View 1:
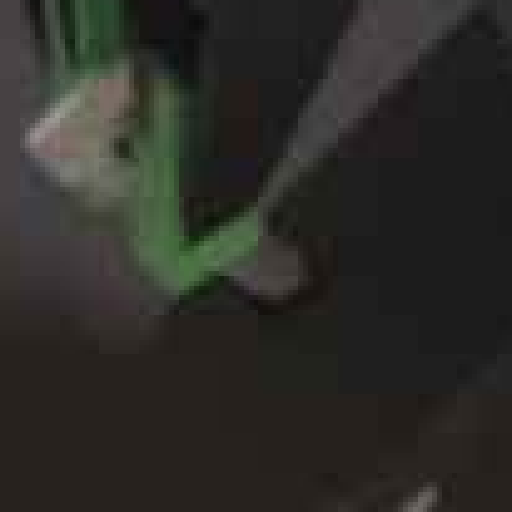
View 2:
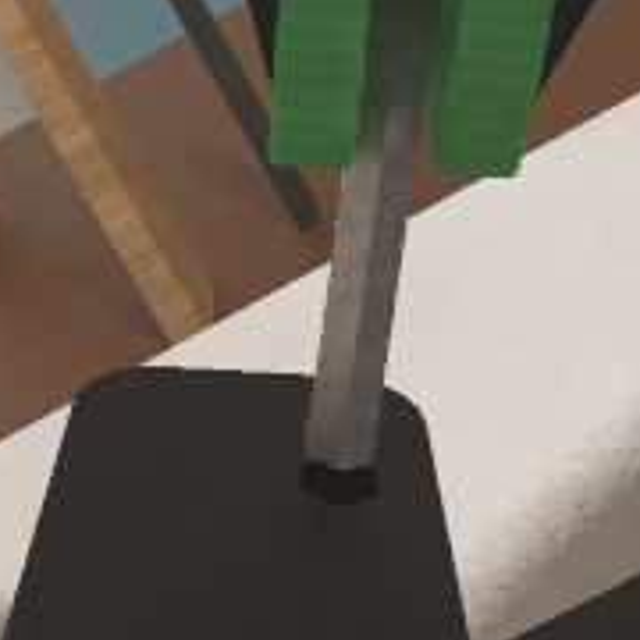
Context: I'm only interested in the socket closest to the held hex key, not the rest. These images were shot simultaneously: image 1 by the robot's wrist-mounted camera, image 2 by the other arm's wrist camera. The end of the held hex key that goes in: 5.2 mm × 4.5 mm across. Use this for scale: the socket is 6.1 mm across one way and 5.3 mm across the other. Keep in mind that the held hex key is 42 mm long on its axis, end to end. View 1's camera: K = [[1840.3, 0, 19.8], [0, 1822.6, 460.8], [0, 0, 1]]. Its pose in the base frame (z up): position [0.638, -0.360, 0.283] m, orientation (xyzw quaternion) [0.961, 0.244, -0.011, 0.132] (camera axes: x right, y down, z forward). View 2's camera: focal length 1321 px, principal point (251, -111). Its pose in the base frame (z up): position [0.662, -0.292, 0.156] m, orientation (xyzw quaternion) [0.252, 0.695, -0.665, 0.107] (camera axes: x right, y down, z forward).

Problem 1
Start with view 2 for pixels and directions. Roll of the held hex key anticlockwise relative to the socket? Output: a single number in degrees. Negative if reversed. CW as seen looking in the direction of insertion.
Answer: -4

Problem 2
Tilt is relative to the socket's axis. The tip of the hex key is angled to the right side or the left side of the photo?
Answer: It is angled to the left side.

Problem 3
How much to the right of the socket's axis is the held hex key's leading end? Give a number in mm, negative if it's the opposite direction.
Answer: -0.2

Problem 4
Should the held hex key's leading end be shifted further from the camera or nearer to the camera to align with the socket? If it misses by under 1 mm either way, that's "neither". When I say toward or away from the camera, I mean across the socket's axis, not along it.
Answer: further

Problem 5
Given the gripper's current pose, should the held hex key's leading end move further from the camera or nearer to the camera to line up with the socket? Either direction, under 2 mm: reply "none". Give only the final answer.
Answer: none

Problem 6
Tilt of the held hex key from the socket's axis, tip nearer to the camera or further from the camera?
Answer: nearer
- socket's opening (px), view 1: (277, 289)
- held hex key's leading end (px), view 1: (279, 274)
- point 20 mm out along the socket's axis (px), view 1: (202, 233)
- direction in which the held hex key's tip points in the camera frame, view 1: [0.52, 0.18, 0.83]
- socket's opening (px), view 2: (339, 480)
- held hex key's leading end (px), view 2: (338, 453)
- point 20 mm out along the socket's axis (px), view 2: (356, 202)
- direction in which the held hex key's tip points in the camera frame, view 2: [-0.13, 0.99, 0.09]
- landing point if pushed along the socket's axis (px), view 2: (335, 491)
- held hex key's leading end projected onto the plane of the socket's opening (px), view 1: (289, 282)
